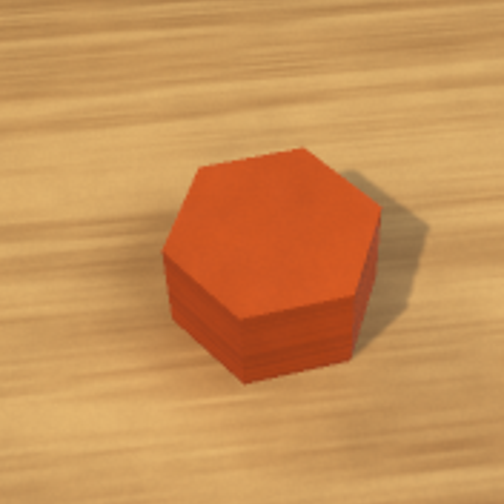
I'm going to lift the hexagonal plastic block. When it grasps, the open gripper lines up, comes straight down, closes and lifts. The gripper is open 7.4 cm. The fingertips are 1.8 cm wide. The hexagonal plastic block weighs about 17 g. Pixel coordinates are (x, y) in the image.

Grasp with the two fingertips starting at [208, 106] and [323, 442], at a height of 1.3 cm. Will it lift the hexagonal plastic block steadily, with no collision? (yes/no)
yes
